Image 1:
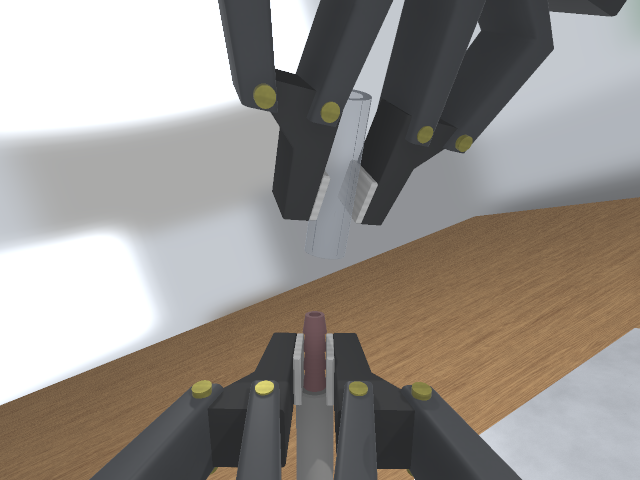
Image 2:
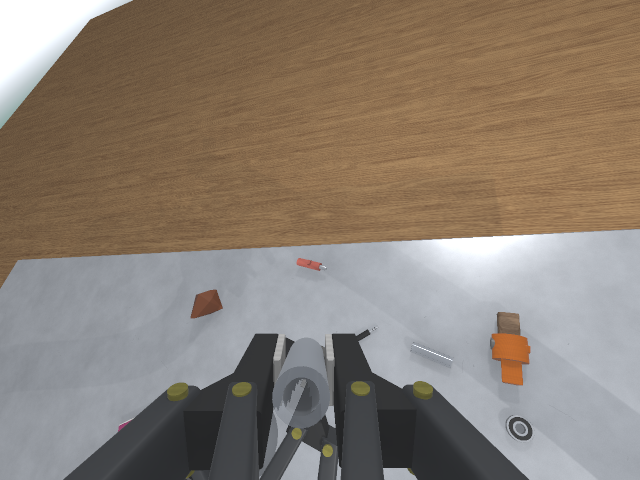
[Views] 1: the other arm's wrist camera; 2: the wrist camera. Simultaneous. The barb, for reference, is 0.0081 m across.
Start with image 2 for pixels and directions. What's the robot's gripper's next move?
Tilt the held hose's rear end 5 degrees left and 10 degrees up in the image, pivoting on its leading end. Shift the held hose 4 mm left and 1 mm down in the image. Then push it straight on.
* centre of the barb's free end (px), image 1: (314, 314)
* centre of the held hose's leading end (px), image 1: (324, 253)
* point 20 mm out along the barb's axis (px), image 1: (314, 255)
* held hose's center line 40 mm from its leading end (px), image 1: (344, 126)
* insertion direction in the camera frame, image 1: [0.00, 0.99, 0.12]
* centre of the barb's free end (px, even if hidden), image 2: (302, 356)
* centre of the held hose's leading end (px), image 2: (306, 355)
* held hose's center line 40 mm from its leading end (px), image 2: (302, 385)
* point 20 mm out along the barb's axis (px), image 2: (296, 357)
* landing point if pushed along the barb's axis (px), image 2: (310, 354)
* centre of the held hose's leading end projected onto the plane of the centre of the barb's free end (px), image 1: (324, 311)
